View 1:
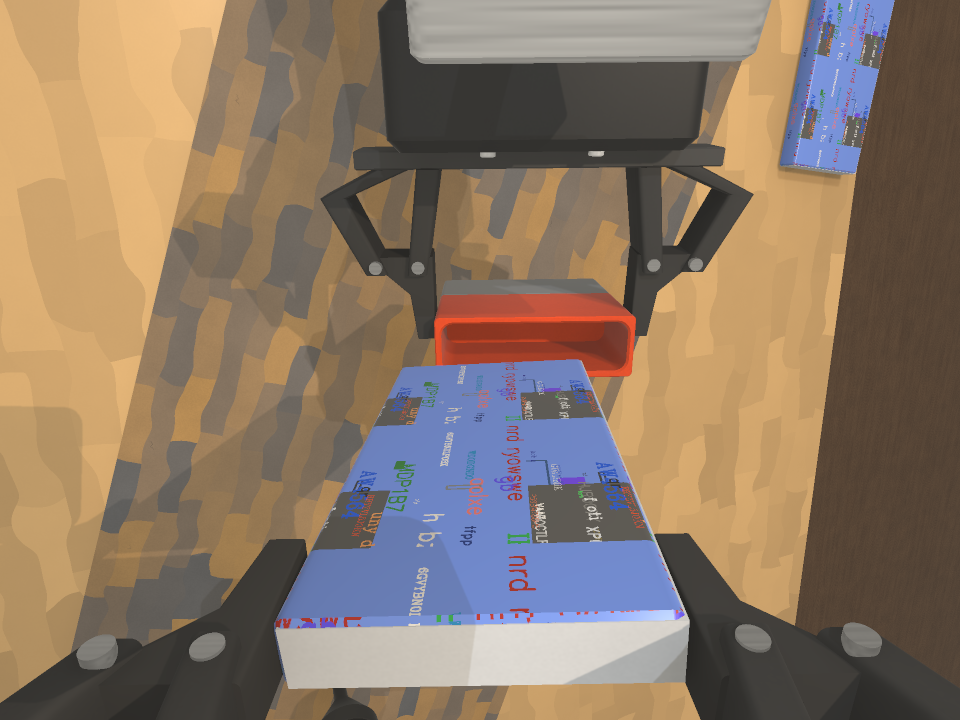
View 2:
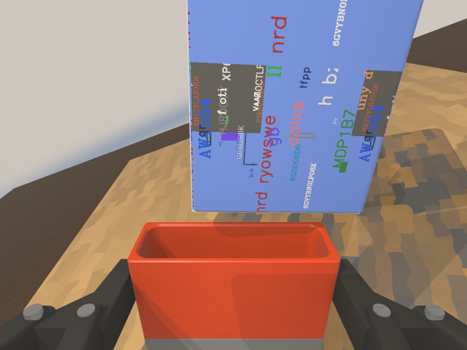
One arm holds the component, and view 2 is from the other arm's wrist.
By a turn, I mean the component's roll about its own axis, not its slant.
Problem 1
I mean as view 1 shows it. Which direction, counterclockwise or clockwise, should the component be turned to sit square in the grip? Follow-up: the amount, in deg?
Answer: clockwise, 3 deg

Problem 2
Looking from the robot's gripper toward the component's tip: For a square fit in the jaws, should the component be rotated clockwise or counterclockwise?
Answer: clockwise

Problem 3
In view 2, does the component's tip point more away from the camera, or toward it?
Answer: away

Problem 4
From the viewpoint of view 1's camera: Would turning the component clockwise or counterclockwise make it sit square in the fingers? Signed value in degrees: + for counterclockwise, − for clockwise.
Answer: -3

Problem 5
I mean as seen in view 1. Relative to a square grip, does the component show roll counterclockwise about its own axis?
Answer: yes
